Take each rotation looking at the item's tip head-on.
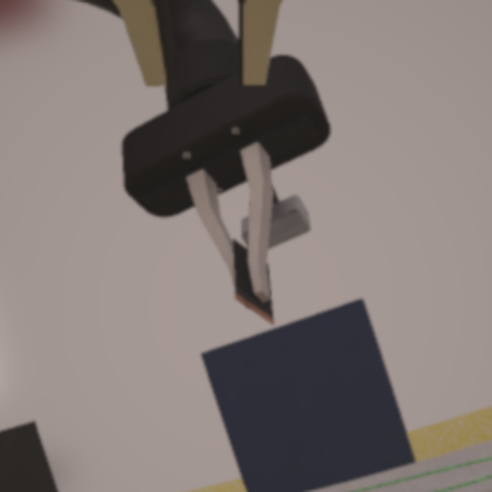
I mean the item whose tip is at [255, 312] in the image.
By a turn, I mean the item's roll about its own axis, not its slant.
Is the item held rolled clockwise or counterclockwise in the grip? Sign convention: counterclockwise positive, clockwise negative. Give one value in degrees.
16.5
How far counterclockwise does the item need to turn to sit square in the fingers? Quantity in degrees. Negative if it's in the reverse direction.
-16.5
